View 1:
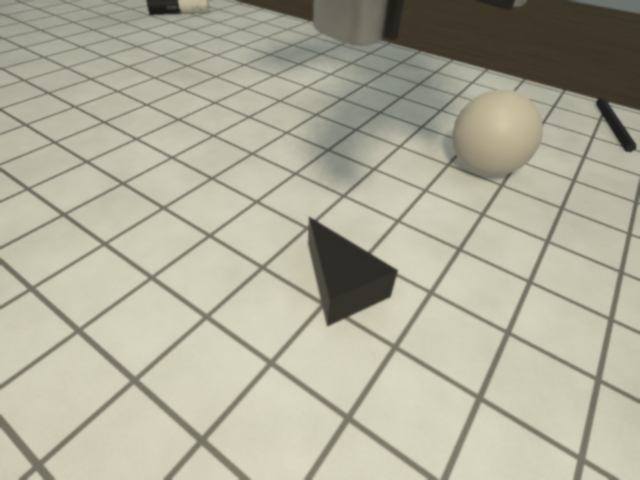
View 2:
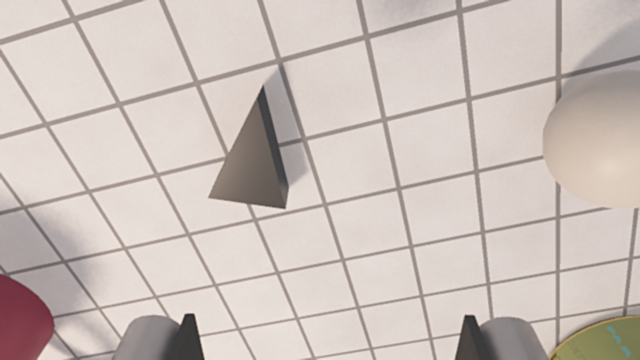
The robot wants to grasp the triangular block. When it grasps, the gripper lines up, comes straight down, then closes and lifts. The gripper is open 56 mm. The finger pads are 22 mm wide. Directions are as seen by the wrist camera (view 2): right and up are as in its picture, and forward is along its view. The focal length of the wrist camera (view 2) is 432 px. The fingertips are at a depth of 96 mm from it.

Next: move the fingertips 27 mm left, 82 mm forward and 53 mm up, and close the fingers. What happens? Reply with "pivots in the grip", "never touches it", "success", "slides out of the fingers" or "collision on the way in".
success
